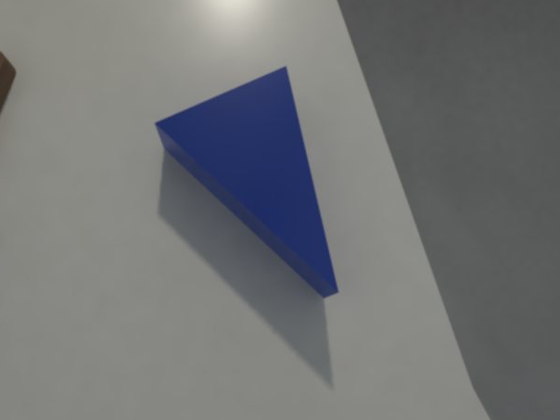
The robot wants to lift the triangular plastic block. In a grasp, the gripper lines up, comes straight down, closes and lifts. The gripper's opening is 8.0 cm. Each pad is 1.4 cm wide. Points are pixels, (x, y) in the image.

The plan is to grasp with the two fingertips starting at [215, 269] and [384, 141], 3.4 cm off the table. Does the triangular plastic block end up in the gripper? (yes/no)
no
